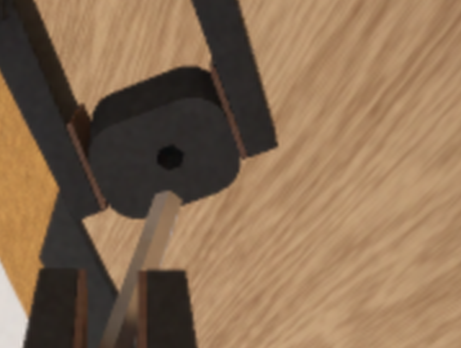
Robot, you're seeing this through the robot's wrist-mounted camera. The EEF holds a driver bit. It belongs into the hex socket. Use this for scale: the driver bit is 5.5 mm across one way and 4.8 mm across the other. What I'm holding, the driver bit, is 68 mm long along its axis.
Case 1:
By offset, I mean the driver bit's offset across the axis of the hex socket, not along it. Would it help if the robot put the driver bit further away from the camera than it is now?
Yes
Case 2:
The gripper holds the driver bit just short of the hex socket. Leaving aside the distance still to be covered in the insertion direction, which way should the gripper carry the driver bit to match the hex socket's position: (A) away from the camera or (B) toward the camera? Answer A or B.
A
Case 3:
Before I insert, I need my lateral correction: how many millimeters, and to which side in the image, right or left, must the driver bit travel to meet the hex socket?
1 mm, right
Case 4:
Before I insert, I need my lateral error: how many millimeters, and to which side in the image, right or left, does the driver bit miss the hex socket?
1 mm, left
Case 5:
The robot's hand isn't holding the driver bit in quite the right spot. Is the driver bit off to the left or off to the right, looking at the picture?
It's off to the left.
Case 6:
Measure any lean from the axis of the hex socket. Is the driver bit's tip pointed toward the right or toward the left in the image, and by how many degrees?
Toward the right, 13.0°
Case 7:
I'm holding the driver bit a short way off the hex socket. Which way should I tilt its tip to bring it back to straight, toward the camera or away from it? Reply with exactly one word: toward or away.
away
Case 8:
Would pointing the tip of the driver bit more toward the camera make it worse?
Yes
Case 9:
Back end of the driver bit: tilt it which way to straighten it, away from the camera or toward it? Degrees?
Toward the camera, 4.0°
